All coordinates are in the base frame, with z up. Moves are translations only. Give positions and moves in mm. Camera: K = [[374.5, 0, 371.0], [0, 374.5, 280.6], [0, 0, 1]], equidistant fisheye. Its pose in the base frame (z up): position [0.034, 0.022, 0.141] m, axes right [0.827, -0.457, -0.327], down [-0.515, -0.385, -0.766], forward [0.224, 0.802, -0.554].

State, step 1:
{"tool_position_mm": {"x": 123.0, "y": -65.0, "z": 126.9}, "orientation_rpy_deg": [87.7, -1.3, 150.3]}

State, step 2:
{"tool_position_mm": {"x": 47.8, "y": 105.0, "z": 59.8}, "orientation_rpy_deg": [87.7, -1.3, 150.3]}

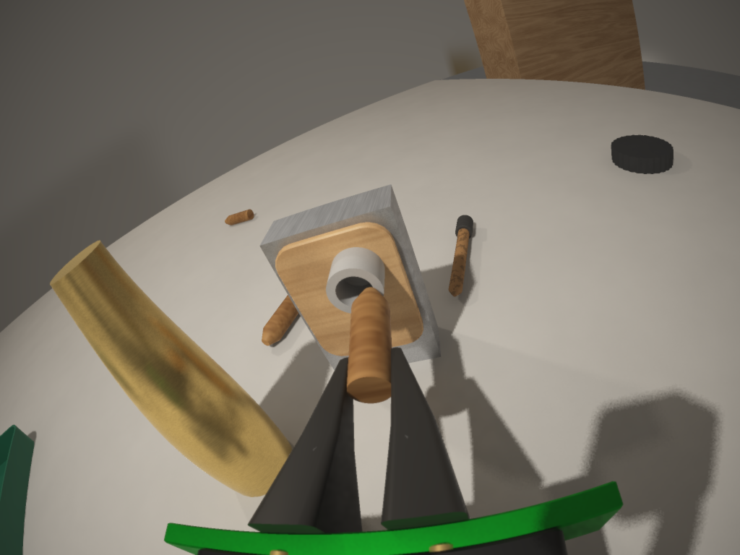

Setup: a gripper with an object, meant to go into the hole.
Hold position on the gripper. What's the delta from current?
{"x": 0.0, "y": 0.0, "z": 0.0}
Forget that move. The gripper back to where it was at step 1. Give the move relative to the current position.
{"x": 75.2, "y": -170.0, "z": 67.1}
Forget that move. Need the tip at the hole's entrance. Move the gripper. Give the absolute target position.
{"x": 43.3, "y": 108.2, "z": 61.8}
